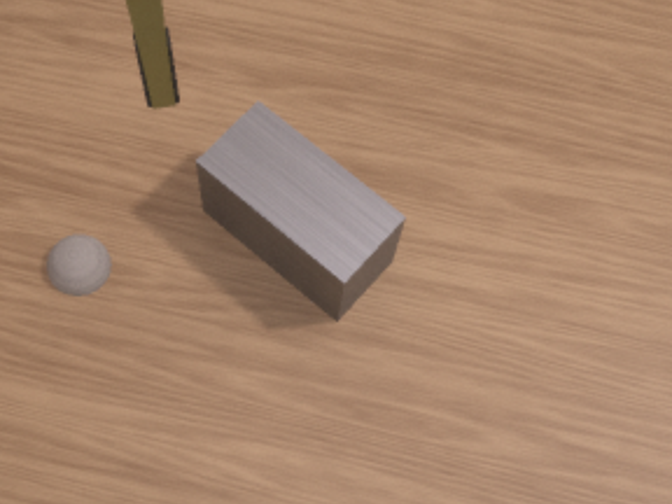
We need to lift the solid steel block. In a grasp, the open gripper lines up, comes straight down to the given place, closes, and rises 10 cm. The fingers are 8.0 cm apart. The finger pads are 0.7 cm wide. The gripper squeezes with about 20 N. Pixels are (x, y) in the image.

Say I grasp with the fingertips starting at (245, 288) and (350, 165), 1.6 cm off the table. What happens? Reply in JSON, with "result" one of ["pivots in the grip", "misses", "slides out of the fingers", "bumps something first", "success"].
{"result": "success"}
